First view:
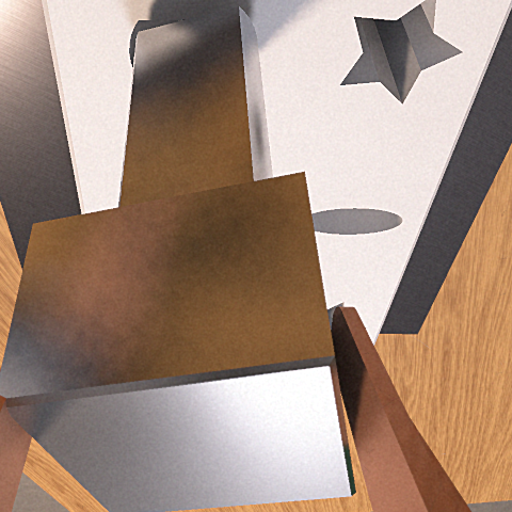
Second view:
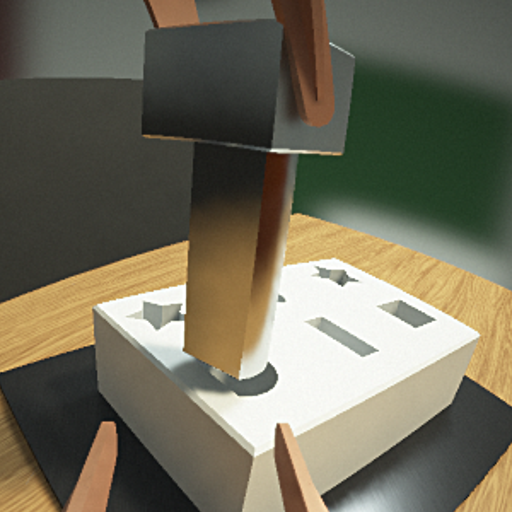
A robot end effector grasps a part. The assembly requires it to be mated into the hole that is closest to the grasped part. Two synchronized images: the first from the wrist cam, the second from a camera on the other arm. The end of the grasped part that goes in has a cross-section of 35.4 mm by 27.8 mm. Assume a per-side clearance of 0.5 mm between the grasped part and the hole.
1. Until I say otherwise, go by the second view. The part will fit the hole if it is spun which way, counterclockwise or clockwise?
clockwise

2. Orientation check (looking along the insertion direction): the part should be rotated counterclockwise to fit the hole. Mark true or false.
False

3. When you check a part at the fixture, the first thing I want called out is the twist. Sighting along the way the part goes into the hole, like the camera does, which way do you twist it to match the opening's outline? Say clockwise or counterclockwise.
clockwise

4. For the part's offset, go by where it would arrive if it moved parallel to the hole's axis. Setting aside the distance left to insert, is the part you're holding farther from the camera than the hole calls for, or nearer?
Nearer

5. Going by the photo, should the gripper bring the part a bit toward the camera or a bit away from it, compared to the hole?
A bit away from the camera, 2.2 mm.

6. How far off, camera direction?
2.2 mm too close to the camera.

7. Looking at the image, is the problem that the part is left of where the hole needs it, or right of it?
It's left of it.
